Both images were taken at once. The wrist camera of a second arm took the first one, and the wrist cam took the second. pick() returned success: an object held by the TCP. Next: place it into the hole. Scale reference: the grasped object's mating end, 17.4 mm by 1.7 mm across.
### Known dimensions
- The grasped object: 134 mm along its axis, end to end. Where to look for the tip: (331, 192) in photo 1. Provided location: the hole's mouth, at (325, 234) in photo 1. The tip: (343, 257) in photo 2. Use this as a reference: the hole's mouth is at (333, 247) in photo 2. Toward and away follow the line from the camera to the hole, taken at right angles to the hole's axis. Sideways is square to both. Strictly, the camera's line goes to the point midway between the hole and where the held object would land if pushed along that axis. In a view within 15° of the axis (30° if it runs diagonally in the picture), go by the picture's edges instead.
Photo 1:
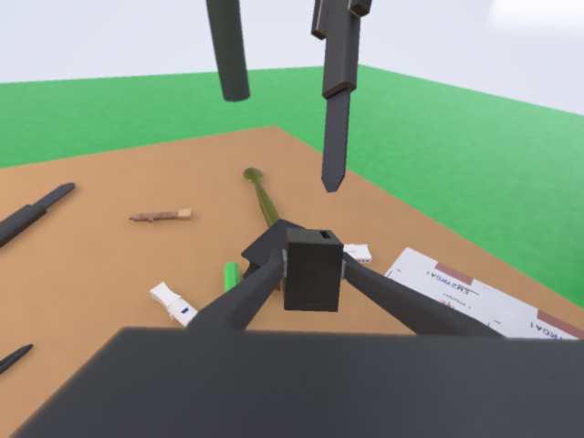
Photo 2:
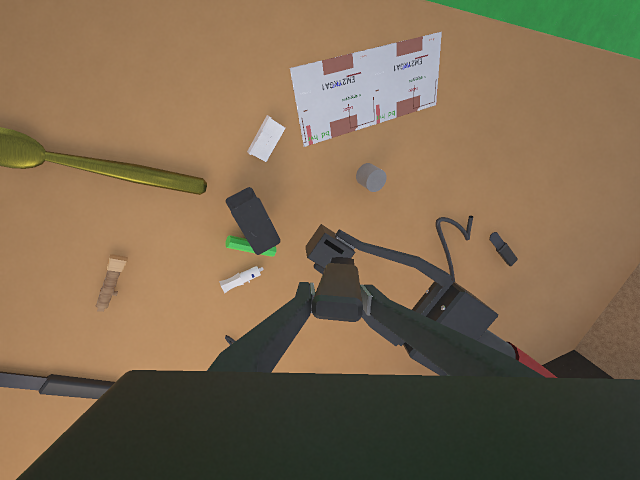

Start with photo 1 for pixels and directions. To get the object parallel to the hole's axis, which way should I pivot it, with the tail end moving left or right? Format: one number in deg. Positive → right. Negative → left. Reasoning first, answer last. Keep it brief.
Tip at (331, 192)
50 mm back along its center line: (337, 103)
If it were straight, that would be at (339, 95)
The difference has a component of 1.3 px left
At about 1.88 px/mm, that's 1.3 / 1.88 = 0.7 mm
Its tail end leans asin(0.7 / 50) = 1° that way, so its tip points right
Final answer: 1
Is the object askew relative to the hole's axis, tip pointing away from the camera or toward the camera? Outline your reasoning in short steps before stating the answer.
If it were straight, the object would be seen about 86° from end-on
It's seen about 100° from end-on
Its tail end leans 100 - 86 = 14° away from the camera, so its tip points toward the camera
Final answer: toward
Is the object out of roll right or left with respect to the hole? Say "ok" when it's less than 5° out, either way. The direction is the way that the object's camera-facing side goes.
right
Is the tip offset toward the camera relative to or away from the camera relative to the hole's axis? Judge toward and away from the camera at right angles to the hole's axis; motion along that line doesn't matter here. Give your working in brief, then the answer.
Photo 1: tip at (331, 192), hole at (325, 234)
Photo 2: tip at (343, 257), hole at (333, 247)
Let g be the gap along the axis, d the offset away from photo 1's camera, and s the offset to the right in photo 1
s ≈ 1.7 mm
In photo 1 it looks 23.3 mm out along the axis: 0.98 g + 0.21 d = 23.3
In photo 2 it looks 11.3 mm out along the axis: 0.31 g - 0.89 d - 0.33 s = 11.3
Solving: g = 24.8 mm, d = -4.7 mm
Final answer: toward
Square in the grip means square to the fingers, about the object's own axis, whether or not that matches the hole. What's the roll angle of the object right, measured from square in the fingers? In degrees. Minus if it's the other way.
0
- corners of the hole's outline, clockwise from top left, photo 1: (319, 230), (325, 231), (332, 238), (324, 238)
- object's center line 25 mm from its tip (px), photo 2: (342, 263)
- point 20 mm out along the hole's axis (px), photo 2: (337, 253)
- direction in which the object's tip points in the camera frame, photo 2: [0.09, -0.11, 0.99]
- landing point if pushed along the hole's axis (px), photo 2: (338, 249)
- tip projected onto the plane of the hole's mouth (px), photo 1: (328, 236)
